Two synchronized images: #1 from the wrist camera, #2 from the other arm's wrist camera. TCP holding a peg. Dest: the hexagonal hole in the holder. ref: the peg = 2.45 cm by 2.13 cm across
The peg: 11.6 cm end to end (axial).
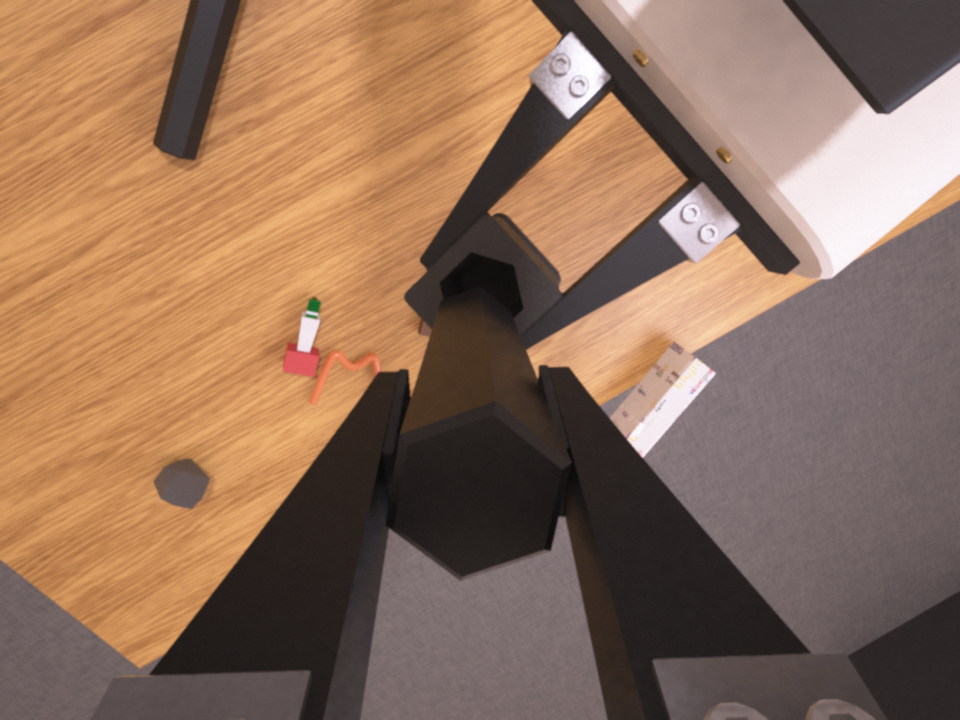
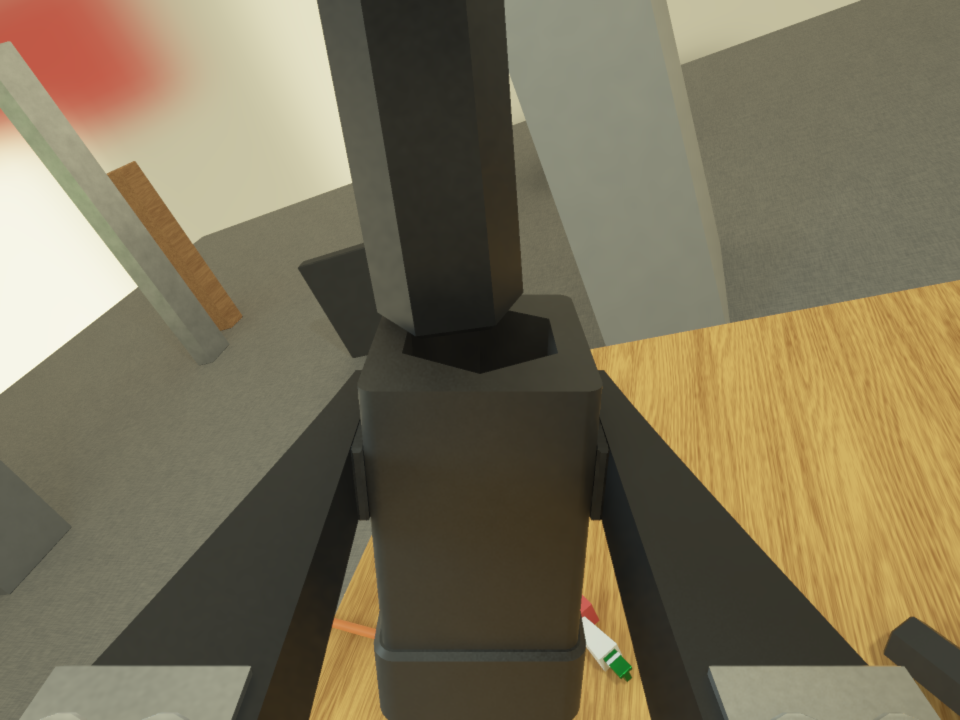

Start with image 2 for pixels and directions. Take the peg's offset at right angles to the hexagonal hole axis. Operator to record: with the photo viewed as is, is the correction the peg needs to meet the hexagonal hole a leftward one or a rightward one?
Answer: Rightward
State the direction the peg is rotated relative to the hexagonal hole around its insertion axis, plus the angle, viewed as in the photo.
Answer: clockwise, 24°
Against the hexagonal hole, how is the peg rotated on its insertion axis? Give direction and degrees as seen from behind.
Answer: Clockwise 24°
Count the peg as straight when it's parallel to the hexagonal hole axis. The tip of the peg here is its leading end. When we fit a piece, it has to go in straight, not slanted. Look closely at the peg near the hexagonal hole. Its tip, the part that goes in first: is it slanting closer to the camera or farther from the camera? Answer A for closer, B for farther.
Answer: B
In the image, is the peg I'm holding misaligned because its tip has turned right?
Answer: Yes
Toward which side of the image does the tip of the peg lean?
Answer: Right
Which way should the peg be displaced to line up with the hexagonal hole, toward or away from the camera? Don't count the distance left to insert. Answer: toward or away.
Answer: toward
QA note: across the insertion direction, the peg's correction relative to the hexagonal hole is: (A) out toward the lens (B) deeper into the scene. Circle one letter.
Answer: A
